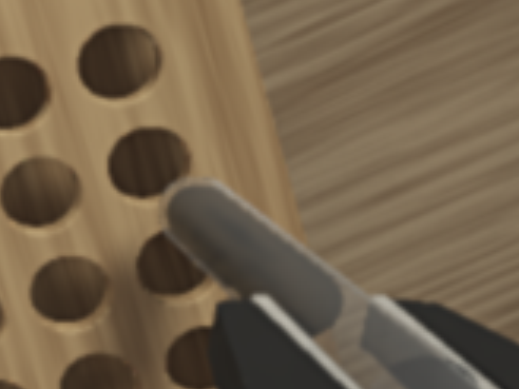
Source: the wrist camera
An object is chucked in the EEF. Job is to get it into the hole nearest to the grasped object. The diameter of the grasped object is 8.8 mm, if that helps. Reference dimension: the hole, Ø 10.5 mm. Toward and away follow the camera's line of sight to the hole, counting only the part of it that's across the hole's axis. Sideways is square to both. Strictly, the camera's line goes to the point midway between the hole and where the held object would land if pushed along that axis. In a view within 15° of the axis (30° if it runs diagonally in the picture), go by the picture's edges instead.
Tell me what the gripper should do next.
It's lined up and straight, so slide it straight in.
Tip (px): (192, 208)
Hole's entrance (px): (149, 166)
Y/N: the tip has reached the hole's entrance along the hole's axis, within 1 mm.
No
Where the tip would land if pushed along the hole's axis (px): (150, 172)
